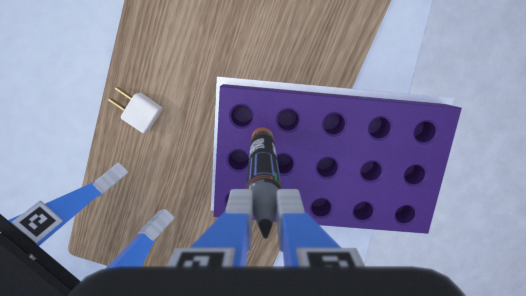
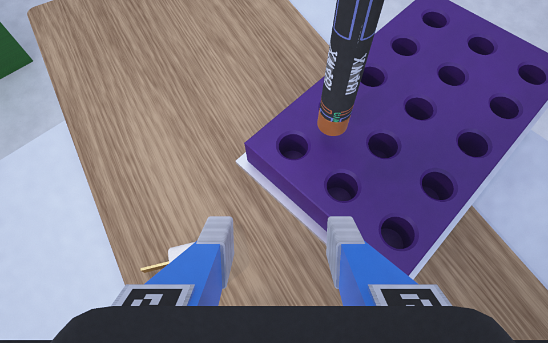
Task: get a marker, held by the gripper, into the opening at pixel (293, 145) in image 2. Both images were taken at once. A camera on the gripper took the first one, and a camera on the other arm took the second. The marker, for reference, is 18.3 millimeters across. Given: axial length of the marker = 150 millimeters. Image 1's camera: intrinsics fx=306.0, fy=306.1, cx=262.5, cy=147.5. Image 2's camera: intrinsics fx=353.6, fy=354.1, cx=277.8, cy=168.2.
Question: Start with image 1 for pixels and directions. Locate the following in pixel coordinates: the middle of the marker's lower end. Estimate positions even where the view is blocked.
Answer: (262, 137)
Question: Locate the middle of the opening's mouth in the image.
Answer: (241, 116)
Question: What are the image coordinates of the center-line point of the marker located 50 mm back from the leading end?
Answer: (262, 155)
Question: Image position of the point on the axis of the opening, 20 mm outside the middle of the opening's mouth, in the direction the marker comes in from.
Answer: (240, 120)
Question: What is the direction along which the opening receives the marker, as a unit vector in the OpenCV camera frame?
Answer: [0.00, -0.27, 0.96]
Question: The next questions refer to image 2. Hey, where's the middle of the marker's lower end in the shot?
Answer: (332, 124)
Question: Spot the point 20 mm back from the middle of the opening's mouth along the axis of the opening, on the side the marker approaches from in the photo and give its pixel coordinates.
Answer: (294, 127)
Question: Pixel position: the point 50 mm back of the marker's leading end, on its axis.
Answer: (345, 64)
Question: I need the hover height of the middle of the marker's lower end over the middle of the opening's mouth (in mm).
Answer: 17 mm
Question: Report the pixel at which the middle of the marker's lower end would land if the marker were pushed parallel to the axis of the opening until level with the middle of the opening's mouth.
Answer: (328, 139)
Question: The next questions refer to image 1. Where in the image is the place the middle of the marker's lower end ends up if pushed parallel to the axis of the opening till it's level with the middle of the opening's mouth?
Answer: (262, 133)
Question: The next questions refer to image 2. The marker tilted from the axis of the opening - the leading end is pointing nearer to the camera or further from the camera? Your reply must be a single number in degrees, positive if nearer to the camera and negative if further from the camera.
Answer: 0
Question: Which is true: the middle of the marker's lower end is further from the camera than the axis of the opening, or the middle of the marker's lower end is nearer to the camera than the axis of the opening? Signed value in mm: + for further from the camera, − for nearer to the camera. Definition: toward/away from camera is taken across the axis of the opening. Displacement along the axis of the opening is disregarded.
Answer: 8
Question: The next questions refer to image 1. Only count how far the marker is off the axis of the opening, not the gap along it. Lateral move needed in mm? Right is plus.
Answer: -18 mm
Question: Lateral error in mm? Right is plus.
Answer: 18 mm
